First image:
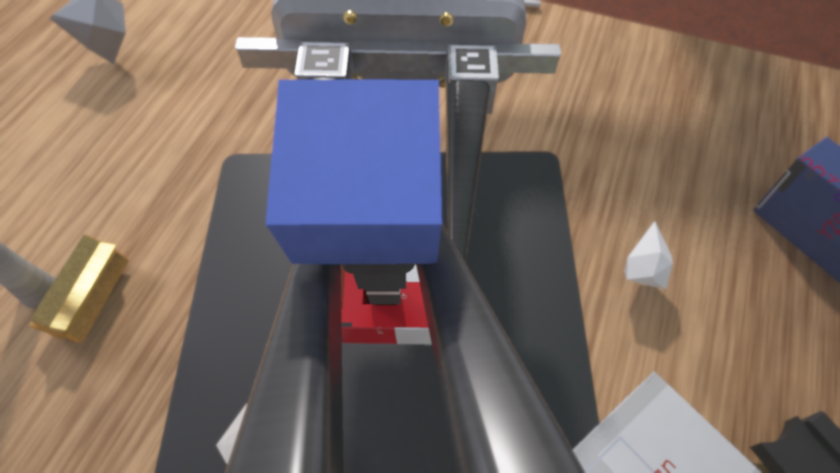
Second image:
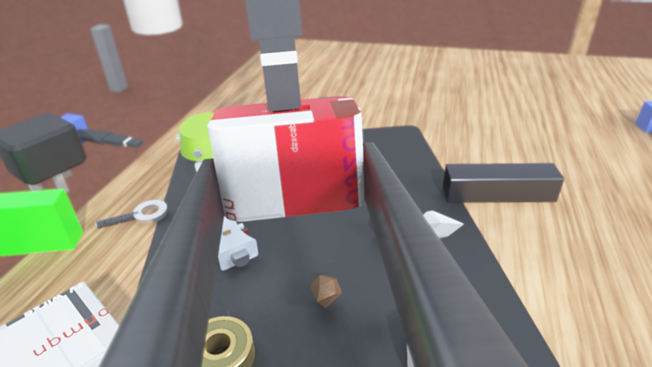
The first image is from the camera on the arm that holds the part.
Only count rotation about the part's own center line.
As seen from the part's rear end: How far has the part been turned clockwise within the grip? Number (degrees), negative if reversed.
+8
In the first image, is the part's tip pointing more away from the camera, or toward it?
away
